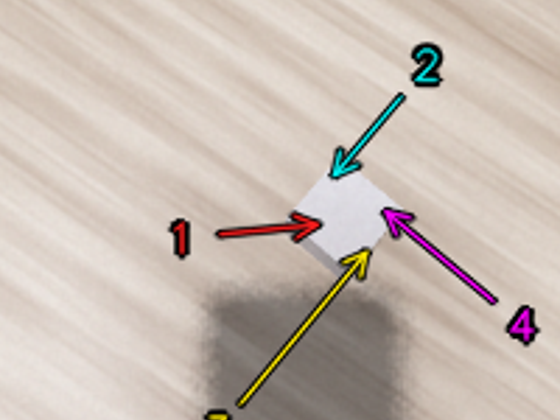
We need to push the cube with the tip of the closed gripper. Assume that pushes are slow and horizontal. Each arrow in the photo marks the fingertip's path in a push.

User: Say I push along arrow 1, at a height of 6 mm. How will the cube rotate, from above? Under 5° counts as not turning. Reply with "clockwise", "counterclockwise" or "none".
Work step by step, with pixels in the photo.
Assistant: The push goes from (219, 234) to (317, 224).
In the photo, it goes mostly right.
The center of mass is at (341, 220).
The push's line passes through the center of mass.
Pushing right, through the center of mass, slides it with almost no turn.
Answer: none
